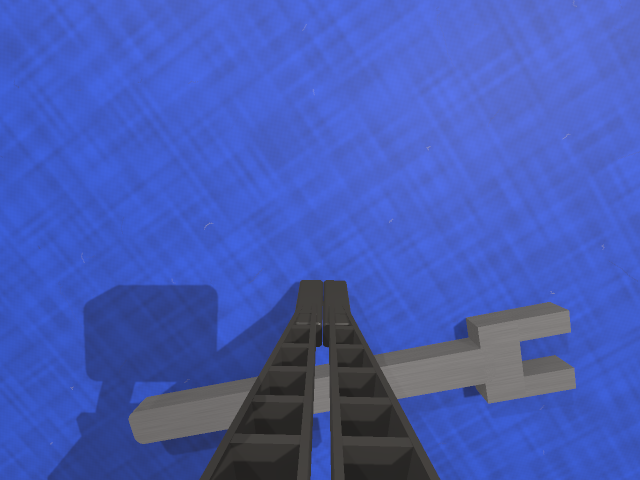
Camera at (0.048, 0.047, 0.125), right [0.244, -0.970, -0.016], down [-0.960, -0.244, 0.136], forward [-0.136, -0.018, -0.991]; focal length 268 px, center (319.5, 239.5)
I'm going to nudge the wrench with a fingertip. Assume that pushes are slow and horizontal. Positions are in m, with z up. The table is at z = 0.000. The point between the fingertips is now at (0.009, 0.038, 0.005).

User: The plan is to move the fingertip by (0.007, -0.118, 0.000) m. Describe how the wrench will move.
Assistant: It slides, and turns clockwise by about 15° (seen from above).
